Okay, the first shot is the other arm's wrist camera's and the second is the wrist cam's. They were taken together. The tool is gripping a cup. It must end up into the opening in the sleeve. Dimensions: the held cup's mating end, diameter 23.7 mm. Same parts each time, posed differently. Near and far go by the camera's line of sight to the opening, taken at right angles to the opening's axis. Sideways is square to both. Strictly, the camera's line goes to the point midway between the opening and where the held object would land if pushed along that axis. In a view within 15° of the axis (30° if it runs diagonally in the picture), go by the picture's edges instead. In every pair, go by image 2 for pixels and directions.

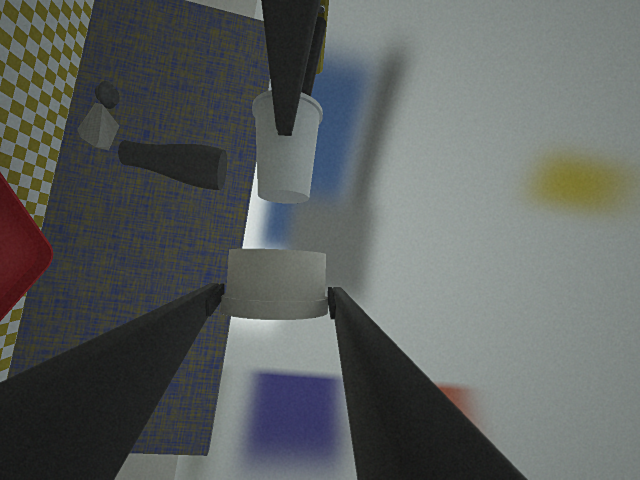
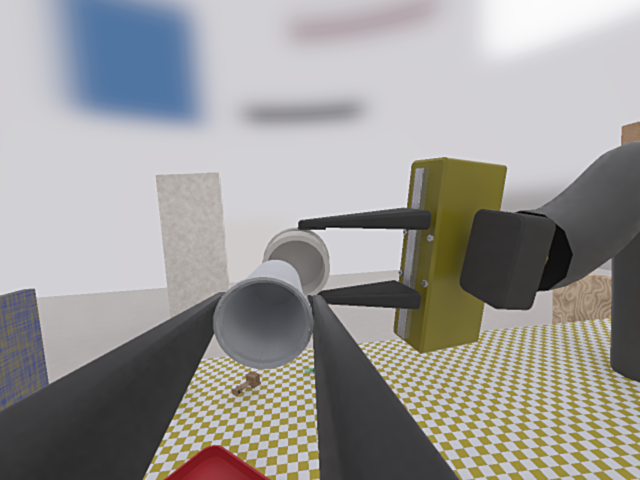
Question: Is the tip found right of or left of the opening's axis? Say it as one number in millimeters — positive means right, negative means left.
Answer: -9.4
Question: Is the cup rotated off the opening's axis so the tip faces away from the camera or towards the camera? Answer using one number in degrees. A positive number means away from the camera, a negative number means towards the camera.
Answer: 0
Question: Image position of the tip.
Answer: (275, 283)
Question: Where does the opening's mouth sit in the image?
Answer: (296, 269)
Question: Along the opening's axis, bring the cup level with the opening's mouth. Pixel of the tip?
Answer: (279, 268)

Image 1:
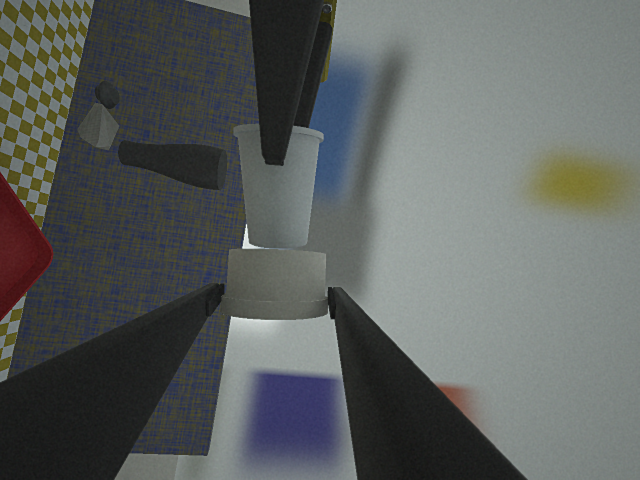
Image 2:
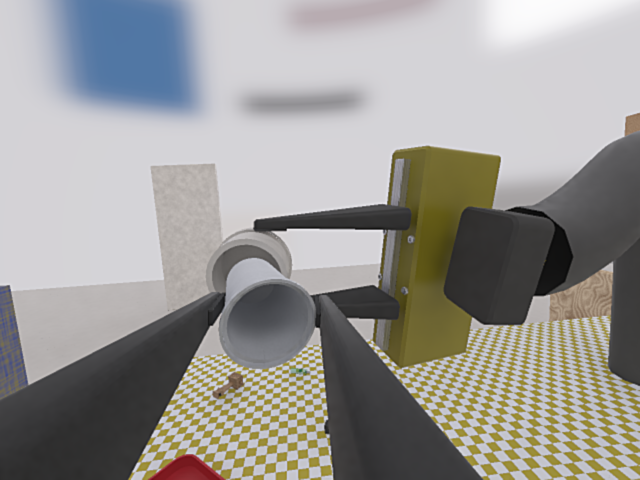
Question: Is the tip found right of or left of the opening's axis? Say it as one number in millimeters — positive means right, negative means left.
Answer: 3.0
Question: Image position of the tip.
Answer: (252, 281)
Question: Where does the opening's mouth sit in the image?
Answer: (247, 278)
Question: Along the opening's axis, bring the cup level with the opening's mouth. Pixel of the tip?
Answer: (253, 278)

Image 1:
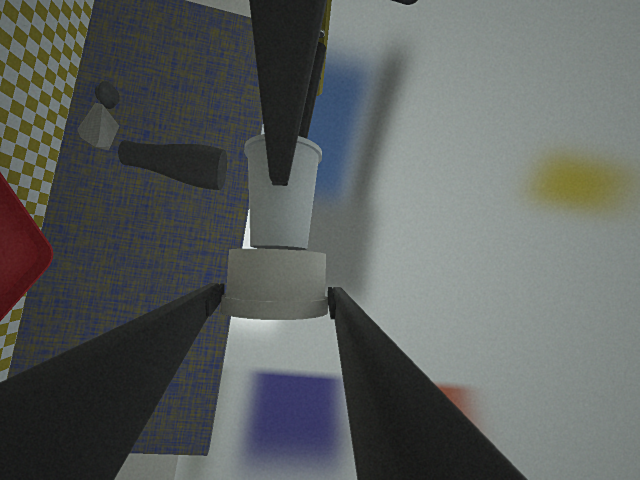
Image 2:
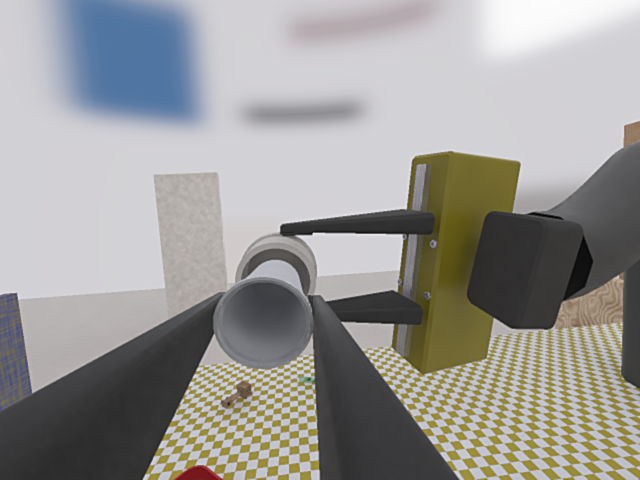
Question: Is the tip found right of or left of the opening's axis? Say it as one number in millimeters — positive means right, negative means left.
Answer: 0.0
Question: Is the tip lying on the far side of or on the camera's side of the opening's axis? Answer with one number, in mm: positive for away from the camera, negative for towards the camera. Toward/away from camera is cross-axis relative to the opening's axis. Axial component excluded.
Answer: 0.0
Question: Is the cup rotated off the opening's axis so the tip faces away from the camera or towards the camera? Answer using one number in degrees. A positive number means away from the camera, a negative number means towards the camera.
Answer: 0
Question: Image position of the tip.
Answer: (275, 283)
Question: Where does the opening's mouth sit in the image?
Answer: (275, 282)
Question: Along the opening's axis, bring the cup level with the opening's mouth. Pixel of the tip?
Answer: (275, 282)

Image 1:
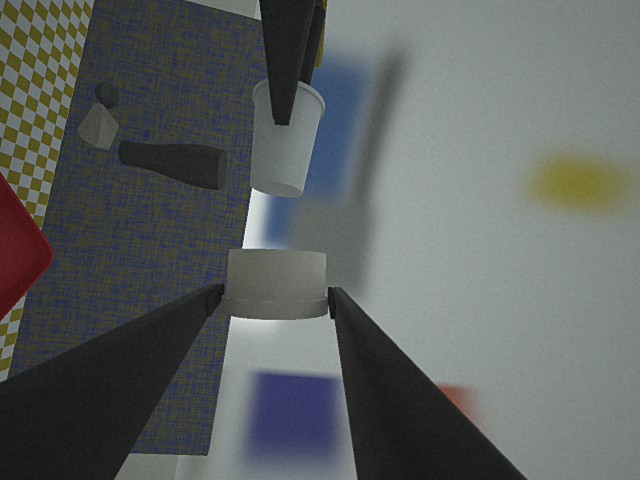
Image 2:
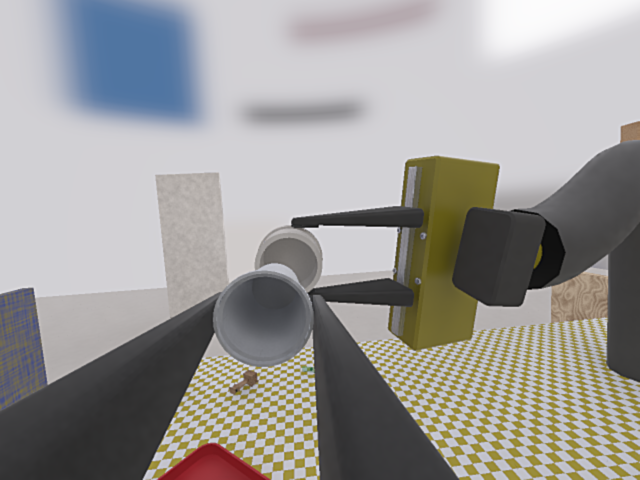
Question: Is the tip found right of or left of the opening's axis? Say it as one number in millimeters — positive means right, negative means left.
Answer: -4.7
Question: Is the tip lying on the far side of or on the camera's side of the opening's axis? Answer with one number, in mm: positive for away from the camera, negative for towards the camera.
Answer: 3.9
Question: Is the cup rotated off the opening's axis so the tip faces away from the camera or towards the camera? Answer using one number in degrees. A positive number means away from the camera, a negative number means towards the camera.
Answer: 5
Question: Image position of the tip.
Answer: (274, 287)
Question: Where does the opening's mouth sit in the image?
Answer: (288, 266)
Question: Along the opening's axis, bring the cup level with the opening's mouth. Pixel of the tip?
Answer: (279, 270)
